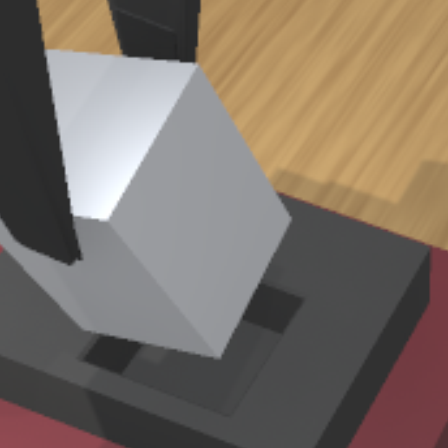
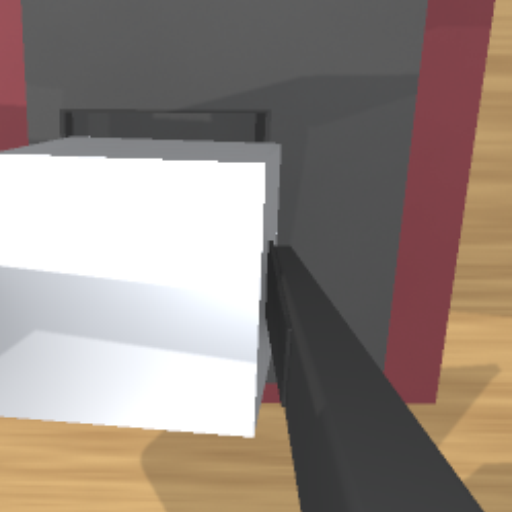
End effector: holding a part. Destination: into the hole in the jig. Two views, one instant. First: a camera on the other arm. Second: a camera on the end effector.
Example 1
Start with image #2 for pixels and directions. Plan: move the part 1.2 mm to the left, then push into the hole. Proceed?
Not yet. Tilt the part's rear end 9° to the right and 16° further from the camera, pivoting on its leading end. Then make that move, and push it straight in.

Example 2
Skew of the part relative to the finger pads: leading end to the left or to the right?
right
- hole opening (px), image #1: [195, 326]
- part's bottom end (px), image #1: [186, 274]
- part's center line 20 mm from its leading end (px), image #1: [146, 221]
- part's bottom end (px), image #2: [171, 244]
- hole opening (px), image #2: [164, 207]
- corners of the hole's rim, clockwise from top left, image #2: [64, 113], [266, 114], [256, 294], [70, 293]
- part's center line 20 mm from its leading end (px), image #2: [154, 261]
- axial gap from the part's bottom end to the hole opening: 18.6 mm
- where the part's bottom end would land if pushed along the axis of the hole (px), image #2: [170, 208]
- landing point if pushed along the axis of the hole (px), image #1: [198, 323]

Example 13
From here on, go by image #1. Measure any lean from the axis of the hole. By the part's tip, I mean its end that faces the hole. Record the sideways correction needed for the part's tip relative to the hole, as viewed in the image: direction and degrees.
Left, 18°

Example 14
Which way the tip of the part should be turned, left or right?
It should be turned to the left.
